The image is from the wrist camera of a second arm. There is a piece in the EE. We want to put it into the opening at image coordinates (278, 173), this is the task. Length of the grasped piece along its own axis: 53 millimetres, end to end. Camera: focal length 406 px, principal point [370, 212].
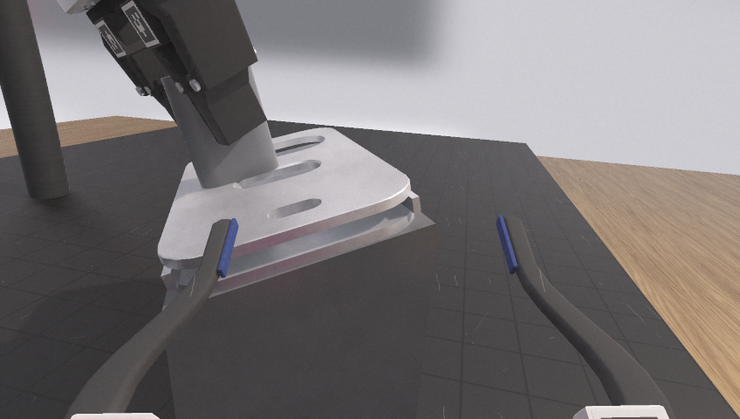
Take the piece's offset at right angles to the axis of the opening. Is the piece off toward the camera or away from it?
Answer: away
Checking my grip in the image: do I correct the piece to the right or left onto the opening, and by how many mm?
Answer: Right, 17.7 mm
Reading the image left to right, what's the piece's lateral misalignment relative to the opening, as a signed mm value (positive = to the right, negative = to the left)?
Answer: -17.7 mm
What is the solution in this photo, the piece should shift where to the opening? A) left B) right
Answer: B
